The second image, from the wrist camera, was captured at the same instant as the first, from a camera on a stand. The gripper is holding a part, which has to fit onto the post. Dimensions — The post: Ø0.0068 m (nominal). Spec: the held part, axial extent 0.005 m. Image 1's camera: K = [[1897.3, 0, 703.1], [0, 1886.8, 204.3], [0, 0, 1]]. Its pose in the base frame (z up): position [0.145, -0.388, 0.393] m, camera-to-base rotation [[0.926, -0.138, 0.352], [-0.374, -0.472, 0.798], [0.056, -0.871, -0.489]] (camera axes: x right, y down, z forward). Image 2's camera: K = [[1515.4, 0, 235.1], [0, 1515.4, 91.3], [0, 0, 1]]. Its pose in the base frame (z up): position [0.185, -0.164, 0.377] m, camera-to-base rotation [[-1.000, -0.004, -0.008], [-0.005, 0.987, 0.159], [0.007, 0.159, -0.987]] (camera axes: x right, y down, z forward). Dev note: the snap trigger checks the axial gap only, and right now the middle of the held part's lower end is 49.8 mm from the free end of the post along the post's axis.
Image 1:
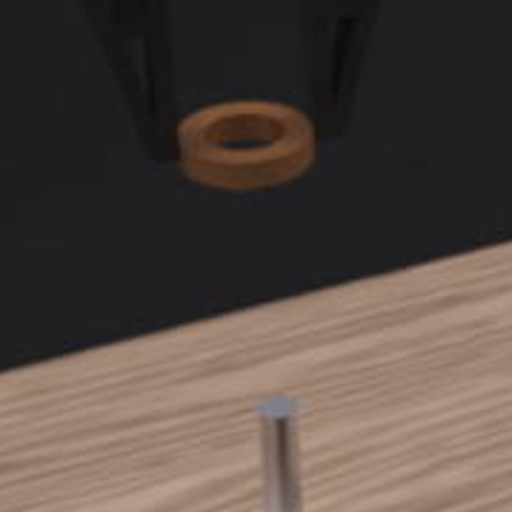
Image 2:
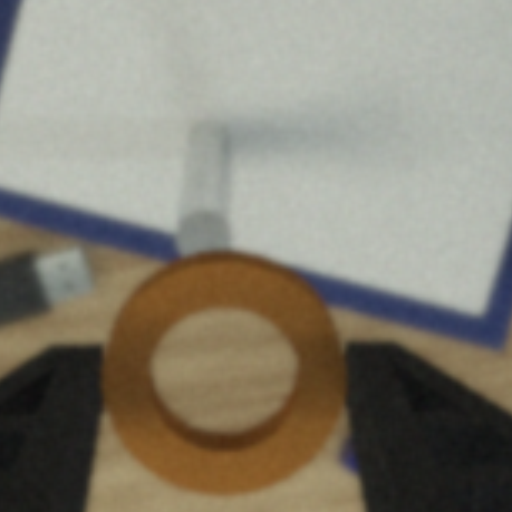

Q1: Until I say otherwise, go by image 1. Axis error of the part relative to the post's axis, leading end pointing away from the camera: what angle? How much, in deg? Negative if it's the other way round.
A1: 0.0
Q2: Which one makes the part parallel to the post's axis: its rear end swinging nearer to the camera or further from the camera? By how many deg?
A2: 0.0 degrees
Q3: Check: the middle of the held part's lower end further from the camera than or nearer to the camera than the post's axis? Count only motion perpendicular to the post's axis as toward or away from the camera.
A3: nearer
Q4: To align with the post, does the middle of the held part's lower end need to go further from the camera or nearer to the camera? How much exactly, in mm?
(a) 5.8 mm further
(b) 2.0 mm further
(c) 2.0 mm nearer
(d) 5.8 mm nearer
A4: b
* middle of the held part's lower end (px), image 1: (246, 157)
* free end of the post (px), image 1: (277, 406)
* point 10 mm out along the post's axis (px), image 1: (274, 358)
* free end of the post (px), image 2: (203, 237)
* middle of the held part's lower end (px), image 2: (224, 362)
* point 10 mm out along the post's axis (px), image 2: (202, 259)
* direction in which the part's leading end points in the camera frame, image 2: [-0.01, -0.16, 0.99]
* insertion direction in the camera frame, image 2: [-0.01, -0.16, 0.99]
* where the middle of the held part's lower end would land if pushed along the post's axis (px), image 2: (224, 223)
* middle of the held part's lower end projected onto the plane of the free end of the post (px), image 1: (264, 414)
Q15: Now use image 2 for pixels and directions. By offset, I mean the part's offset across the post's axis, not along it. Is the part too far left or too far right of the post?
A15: right
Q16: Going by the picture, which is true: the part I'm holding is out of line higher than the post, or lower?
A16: higher
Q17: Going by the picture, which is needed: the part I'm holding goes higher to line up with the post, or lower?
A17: lower
